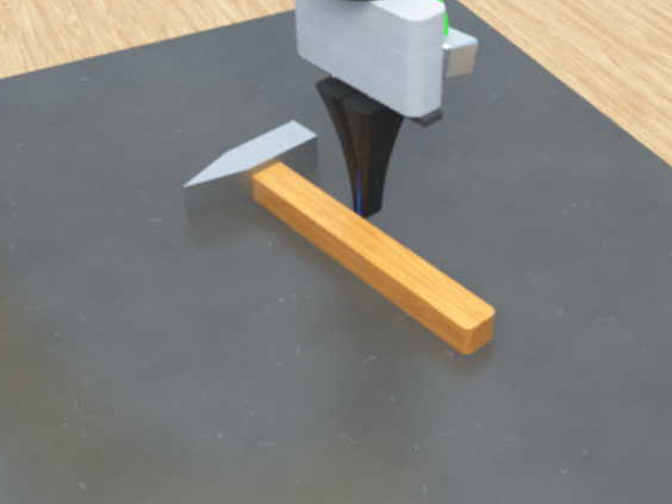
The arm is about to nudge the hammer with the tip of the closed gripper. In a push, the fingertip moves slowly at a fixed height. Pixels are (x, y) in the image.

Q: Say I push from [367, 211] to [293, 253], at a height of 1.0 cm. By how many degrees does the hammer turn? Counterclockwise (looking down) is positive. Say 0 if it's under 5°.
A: -34
